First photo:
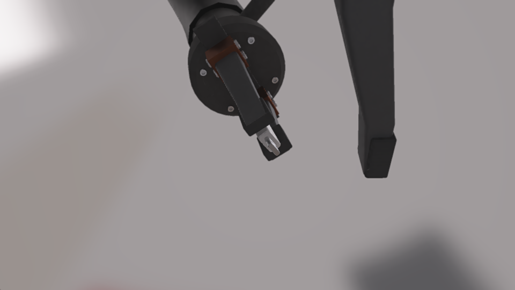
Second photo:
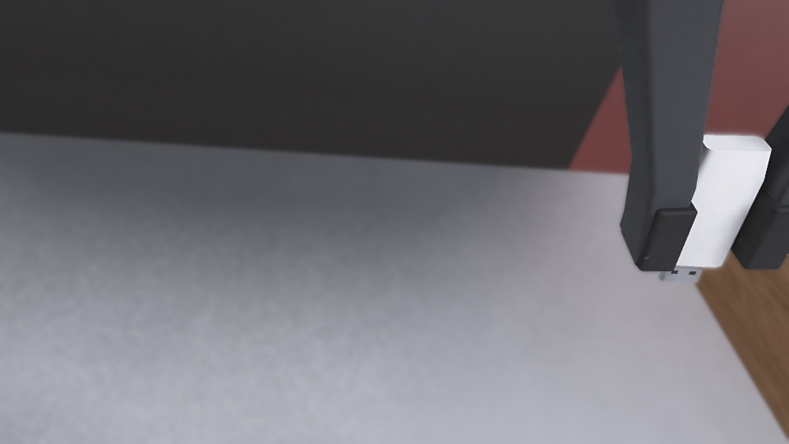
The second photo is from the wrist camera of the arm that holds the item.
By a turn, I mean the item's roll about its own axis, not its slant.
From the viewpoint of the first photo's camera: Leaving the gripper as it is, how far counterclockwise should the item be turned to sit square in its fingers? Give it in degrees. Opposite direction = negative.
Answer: -5

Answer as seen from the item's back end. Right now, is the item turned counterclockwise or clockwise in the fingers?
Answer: clockwise

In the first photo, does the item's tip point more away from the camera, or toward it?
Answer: toward

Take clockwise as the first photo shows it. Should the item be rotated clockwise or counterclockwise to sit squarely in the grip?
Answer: clockwise
